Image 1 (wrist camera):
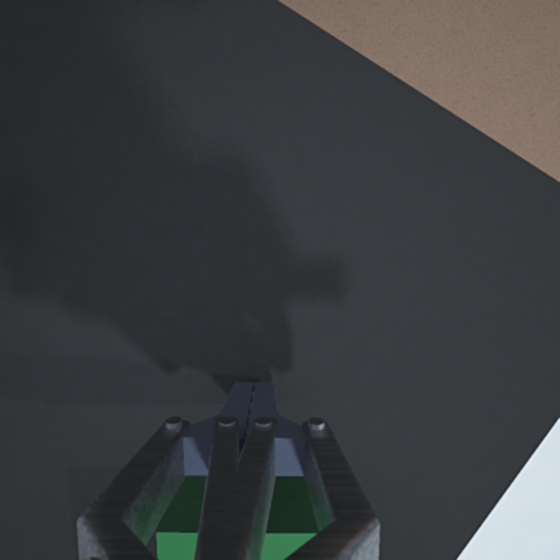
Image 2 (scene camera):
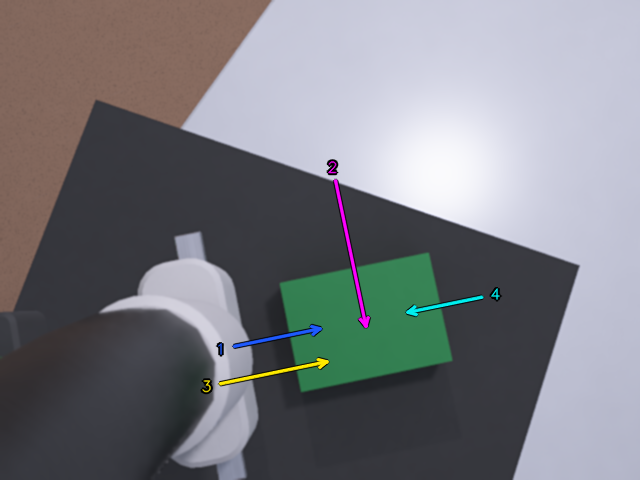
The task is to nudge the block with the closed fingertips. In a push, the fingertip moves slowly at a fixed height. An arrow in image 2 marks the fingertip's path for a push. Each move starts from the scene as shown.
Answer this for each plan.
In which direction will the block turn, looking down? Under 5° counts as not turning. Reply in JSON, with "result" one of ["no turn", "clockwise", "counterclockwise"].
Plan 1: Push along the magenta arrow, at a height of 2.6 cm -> {"result": "no turn"}
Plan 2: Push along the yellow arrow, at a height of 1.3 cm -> {"result": "counterclockwise"}
